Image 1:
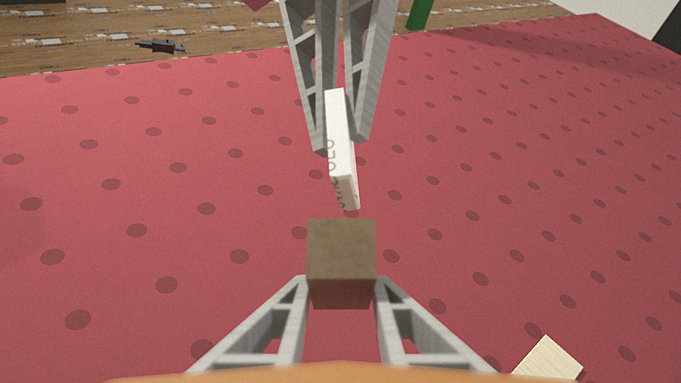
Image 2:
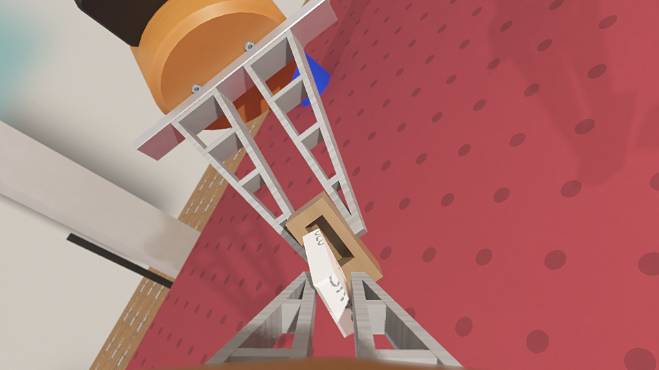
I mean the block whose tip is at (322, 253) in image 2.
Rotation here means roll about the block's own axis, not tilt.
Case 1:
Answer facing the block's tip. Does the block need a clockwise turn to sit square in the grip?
no

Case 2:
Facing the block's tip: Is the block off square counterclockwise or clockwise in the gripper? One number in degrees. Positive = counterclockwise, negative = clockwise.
-27

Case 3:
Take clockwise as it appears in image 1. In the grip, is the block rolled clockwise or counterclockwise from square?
clockwise

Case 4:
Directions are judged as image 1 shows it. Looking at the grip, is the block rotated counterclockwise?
no
